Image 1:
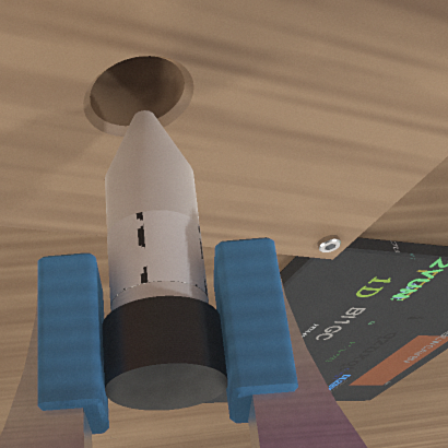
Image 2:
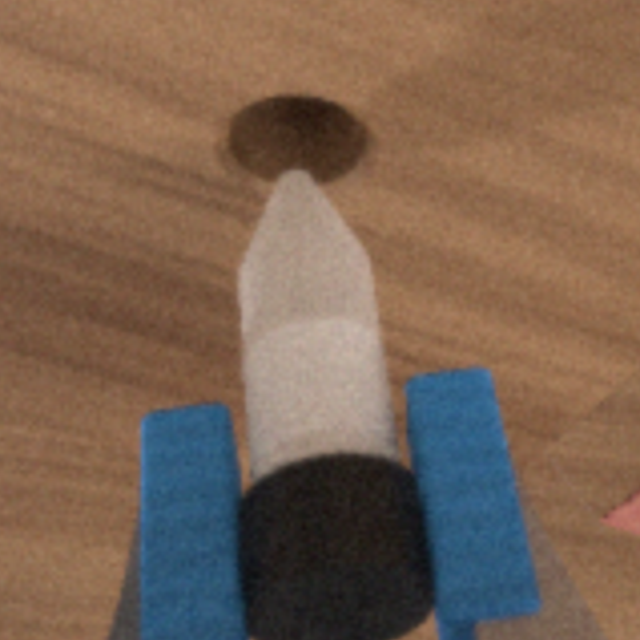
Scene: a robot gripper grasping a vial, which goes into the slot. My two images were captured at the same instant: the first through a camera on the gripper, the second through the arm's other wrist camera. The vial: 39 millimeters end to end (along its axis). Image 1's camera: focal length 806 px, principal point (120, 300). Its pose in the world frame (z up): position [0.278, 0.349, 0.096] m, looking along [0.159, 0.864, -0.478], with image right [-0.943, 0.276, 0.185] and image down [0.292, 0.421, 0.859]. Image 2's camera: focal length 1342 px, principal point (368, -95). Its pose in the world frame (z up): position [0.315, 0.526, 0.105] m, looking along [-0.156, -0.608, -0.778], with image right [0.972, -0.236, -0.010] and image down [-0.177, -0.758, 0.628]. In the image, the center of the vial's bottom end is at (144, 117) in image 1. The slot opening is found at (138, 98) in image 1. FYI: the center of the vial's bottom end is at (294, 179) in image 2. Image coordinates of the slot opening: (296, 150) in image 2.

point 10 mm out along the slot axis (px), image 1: (153, 155)
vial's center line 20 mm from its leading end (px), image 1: (154, 243)
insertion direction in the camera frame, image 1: [-0.19, -0.86, 0.48]
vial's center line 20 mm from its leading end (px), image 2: (315, 371)
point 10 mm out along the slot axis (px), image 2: (290, 237)
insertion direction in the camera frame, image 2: [0.01, -0.63, 0.78]
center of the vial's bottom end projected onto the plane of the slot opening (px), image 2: (296, 150)
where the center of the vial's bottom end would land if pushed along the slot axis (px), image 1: (138, 98)
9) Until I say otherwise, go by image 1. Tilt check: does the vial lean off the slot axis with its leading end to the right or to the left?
right
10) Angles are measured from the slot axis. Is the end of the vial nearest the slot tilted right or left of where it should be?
right
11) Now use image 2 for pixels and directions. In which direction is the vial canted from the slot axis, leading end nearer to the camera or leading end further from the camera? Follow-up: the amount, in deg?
1 degree further
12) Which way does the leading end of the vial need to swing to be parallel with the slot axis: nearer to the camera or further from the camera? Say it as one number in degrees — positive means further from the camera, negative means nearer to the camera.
-1
